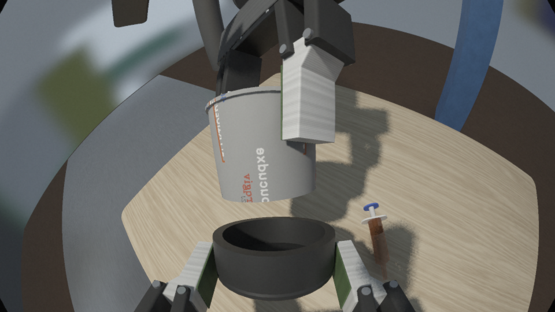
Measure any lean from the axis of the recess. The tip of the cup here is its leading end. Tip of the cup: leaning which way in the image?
Right
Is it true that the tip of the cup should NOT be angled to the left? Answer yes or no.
no
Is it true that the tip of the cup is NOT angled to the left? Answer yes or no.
yes
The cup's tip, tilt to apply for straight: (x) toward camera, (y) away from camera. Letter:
x
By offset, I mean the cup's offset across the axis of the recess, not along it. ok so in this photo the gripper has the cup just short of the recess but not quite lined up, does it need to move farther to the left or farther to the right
farther to the right
